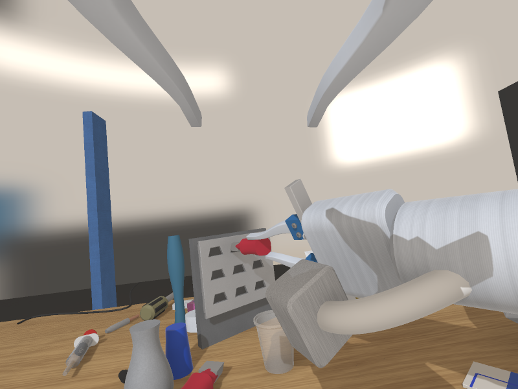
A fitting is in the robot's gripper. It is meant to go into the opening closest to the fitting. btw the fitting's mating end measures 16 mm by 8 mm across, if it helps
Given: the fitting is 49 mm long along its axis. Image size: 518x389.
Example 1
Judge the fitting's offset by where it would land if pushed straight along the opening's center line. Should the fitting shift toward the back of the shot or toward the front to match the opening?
Toward the back

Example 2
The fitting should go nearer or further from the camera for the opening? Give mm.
Further, 2.7 mm.

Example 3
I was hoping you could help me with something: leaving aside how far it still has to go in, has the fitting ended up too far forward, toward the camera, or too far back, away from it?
forward
